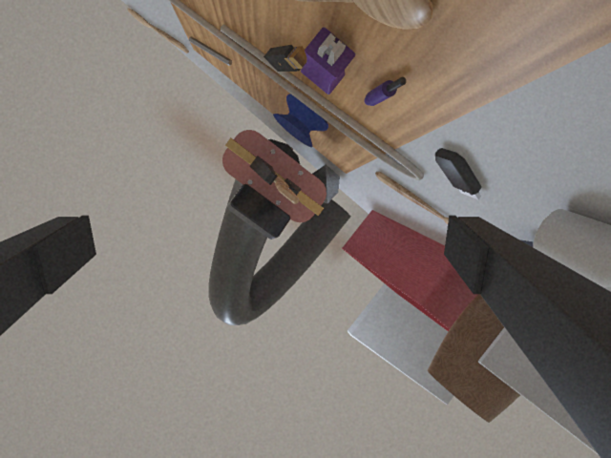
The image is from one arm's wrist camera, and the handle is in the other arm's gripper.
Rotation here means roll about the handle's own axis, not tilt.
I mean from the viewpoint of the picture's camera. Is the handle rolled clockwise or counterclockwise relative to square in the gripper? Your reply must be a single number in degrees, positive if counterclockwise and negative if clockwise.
-3

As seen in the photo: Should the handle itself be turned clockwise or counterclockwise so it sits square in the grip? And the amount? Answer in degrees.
counterclockwise, 3°
